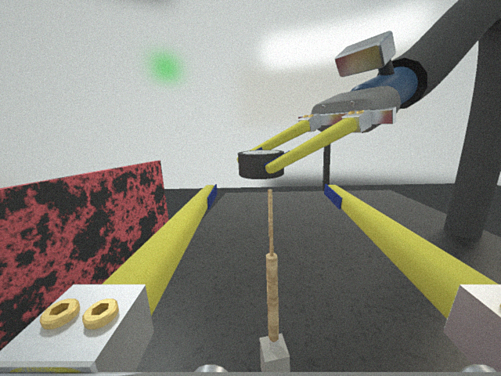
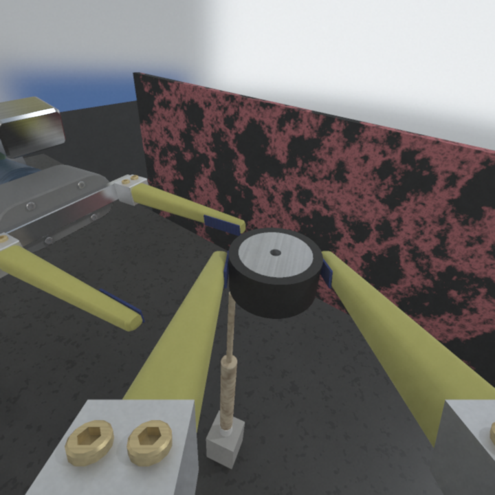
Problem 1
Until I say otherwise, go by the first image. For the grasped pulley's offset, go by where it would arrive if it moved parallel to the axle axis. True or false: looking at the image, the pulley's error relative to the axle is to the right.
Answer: False
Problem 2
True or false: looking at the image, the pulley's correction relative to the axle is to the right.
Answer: True
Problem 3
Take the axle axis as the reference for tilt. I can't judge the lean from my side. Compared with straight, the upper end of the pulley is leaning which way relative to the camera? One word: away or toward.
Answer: toward
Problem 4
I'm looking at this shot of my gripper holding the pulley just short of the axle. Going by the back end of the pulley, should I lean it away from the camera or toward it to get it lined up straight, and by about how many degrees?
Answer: Away from the camera, 2°
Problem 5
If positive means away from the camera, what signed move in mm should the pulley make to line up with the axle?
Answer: -17.2 mm
